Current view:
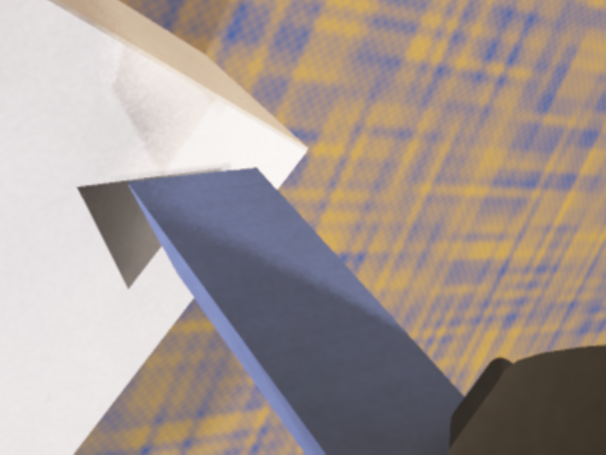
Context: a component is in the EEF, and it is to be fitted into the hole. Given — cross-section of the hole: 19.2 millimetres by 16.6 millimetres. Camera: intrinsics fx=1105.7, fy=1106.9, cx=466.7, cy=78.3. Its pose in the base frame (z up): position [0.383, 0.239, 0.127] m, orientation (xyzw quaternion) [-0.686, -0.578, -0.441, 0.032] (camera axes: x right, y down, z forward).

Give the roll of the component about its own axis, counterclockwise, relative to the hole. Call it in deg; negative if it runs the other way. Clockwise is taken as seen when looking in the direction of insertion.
2.5
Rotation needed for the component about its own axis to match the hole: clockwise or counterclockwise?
Clockwise
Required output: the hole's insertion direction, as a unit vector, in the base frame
[0.00, 0.00, -1.00]
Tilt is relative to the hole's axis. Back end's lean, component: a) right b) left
b
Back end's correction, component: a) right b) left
a
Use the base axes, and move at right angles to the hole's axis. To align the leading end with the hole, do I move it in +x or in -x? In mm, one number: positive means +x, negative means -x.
7.0
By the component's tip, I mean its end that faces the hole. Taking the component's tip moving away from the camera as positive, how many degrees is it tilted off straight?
4.5°
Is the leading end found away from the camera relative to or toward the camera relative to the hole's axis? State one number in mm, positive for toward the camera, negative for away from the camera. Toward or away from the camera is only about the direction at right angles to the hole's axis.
5.7
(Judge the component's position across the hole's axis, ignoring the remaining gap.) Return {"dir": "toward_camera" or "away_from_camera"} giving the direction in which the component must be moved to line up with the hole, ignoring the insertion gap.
{"dir": "away_from_camera"}
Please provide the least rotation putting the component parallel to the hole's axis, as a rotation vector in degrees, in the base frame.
[-5, 3, 0]
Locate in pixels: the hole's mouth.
(144, 215)
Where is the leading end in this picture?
(188, 208)
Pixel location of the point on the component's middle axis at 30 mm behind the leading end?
(318, 375)
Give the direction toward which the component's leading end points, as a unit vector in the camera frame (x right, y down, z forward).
[-0.58, -0.45, 0.68]
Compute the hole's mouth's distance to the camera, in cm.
14.0 cm
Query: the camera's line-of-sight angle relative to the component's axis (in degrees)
41.8 degrees
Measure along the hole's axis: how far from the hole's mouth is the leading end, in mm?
9.3 mm
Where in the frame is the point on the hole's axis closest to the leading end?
(181, 258)
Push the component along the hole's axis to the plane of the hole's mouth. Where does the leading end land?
(150, 166)
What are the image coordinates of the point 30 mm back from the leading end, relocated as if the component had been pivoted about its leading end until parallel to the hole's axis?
(340, 375)
